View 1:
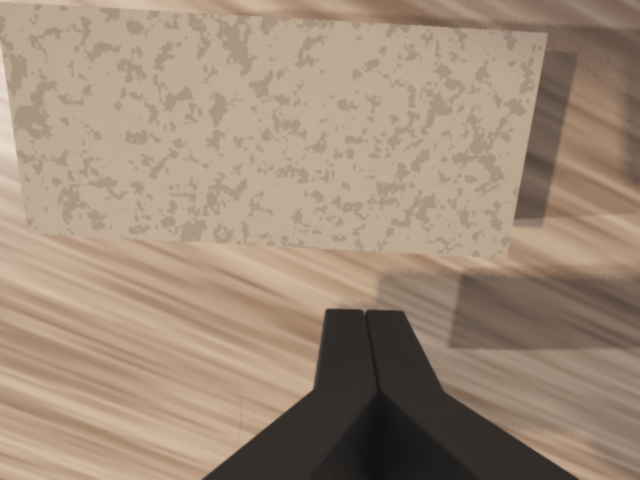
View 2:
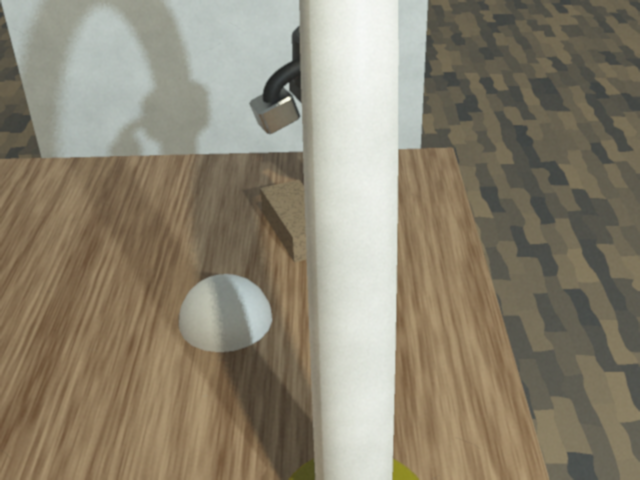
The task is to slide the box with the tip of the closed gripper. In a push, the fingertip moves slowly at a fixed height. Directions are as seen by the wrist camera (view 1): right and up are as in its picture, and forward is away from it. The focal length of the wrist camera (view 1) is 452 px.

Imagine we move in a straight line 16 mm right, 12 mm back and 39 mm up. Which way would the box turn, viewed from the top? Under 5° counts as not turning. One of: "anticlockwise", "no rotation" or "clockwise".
anticlockwise
